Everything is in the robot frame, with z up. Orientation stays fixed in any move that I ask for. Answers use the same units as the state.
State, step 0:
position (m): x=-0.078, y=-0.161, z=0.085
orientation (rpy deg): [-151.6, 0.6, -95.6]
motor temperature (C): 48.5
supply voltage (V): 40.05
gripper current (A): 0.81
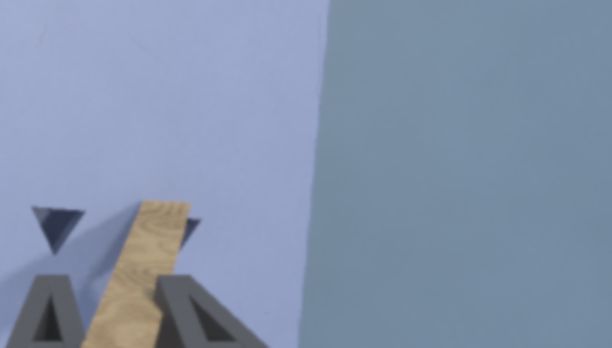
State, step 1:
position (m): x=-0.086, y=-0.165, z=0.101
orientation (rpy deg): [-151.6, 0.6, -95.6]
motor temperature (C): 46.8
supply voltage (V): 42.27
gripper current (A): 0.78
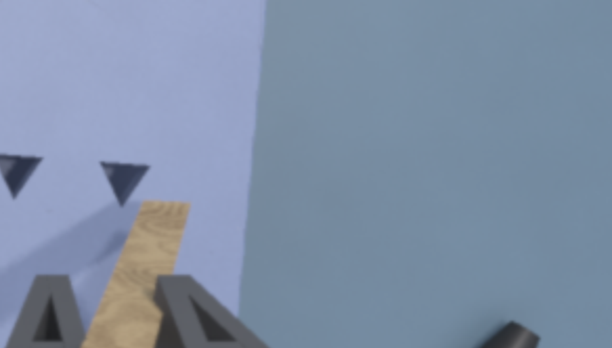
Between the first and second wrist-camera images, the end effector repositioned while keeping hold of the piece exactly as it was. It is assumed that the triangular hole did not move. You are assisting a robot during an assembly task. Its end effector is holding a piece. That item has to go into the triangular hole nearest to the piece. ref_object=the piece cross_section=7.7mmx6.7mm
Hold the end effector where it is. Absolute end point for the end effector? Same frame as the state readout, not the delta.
x=-0.086, y=-0.165, z=0.101
